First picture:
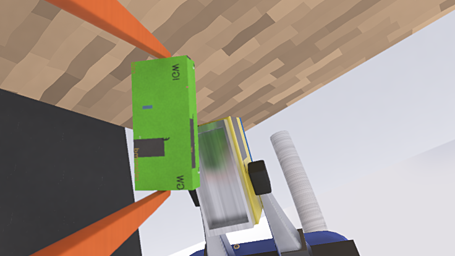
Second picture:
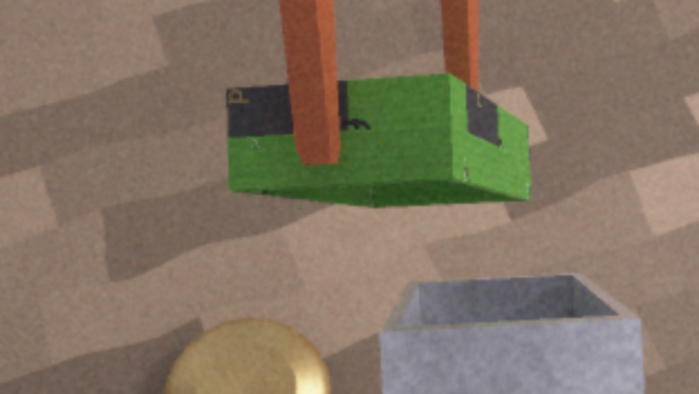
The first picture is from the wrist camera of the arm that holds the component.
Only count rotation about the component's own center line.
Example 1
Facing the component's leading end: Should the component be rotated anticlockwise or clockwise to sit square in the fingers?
anticlockwise
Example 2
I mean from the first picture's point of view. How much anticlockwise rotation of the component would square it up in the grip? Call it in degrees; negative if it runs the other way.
-4
